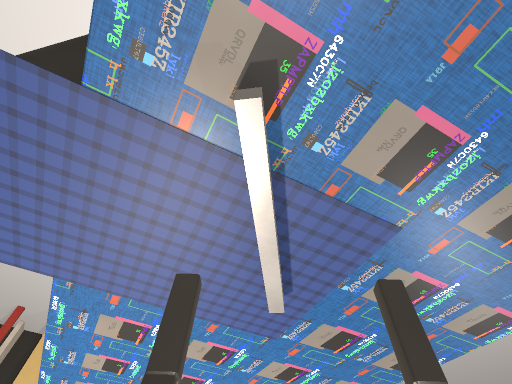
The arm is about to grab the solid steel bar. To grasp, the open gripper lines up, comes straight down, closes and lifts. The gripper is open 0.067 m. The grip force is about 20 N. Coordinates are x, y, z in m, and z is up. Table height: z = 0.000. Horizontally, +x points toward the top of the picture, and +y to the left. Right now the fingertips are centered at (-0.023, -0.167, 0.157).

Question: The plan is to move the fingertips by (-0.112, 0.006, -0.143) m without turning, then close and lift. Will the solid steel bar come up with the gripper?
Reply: Yes.

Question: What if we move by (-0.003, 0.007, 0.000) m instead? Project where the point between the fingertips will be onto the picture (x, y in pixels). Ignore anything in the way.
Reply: (268, 286)

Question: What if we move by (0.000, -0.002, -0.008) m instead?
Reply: (290, 265)

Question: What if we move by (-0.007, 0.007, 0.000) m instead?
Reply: (268, 292)
